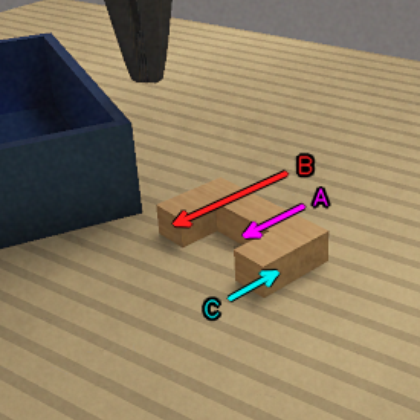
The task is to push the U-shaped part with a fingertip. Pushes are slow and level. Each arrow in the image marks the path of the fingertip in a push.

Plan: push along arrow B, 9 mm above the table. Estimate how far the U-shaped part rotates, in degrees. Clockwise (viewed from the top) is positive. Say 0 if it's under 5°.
-42
